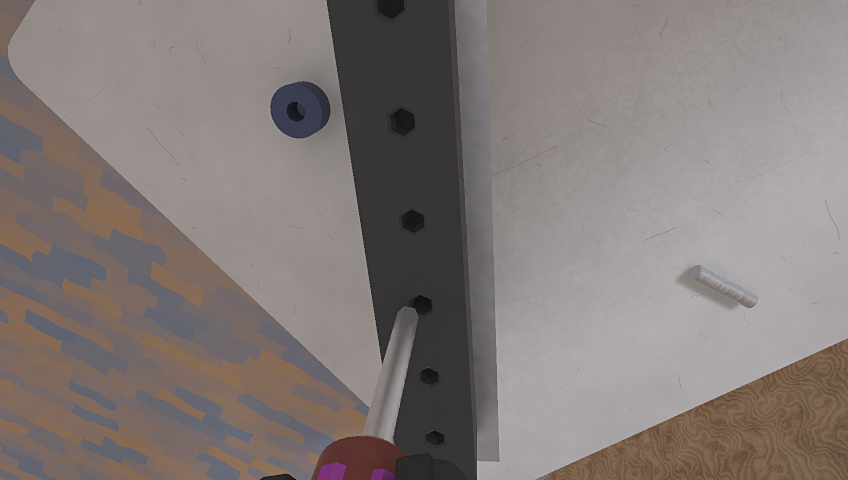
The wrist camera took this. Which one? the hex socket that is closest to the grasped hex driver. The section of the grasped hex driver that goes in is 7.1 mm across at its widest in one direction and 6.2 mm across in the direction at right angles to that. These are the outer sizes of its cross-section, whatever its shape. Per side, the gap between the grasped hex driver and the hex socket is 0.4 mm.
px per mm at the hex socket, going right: 3.0
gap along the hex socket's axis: 2.8 mm
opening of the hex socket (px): (421, 306)
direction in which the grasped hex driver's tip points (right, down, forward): [0.11, -0.41, 0.91]
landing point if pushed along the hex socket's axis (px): (409, 309)
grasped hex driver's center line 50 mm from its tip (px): (378, 432)
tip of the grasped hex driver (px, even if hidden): (408, 314)

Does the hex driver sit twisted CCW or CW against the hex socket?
It sits twisted 14° CCW.

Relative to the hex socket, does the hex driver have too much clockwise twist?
No.
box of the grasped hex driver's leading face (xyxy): [399, 306, 416, 321]

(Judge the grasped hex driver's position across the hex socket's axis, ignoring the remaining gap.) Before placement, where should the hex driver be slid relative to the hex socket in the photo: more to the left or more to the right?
It should be slid more to the right.

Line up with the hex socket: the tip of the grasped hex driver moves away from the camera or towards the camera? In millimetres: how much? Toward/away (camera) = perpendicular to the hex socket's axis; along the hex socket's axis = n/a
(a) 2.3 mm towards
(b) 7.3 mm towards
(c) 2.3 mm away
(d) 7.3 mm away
a

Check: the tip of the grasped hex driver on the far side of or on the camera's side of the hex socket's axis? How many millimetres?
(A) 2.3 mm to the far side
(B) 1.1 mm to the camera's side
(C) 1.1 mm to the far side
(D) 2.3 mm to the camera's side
A
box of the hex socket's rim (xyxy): [410, 296, 431, 315]
